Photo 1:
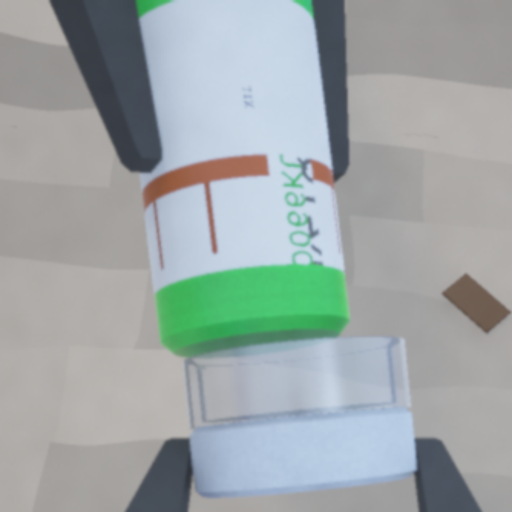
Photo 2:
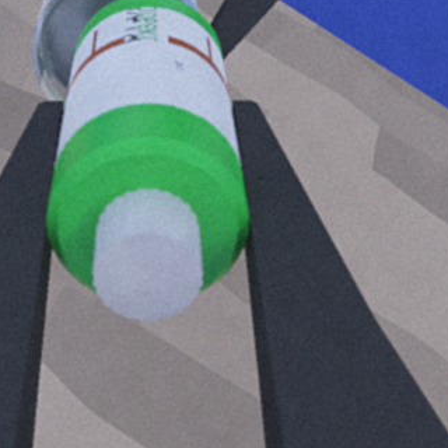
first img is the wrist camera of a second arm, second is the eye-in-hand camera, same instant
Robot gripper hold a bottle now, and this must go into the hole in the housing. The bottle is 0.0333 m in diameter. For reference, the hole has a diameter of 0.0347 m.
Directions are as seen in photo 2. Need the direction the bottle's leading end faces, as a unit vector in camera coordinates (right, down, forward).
[0.00, -0.45, 0.89]

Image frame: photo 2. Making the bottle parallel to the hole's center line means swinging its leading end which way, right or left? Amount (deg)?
0°

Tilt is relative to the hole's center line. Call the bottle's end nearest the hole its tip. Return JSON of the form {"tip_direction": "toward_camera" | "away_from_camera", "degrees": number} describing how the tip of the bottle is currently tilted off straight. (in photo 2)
{"tip_direction": "toward_camera", "degrees": 2}

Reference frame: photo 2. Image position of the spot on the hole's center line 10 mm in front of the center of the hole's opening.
[115, 71]

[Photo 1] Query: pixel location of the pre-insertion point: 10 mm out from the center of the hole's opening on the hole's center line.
[287, 296]

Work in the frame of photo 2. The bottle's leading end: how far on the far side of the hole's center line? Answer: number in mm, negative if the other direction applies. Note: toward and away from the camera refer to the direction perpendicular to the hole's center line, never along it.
0

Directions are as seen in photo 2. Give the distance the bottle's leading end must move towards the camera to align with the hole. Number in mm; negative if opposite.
0

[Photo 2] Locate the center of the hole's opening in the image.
[117, 54]

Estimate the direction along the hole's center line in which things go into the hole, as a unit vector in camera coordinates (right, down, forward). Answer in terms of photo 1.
[0.10, 0.99, 0.02]

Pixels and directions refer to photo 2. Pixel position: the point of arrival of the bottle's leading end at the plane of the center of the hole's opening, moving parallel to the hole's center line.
[148, 56]

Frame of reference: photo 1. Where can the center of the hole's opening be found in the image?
[293, 352]

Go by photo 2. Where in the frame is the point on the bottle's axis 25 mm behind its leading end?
[148, 110]

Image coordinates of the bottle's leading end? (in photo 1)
[257, 344]

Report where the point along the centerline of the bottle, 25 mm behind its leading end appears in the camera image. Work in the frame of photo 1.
[239, 202]

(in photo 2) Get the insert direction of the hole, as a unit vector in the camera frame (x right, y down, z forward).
[-0.01, -0.41, 0.91]

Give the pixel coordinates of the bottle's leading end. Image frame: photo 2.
[148, 59]

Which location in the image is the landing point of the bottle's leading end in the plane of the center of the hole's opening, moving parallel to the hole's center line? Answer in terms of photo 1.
[257, 353]
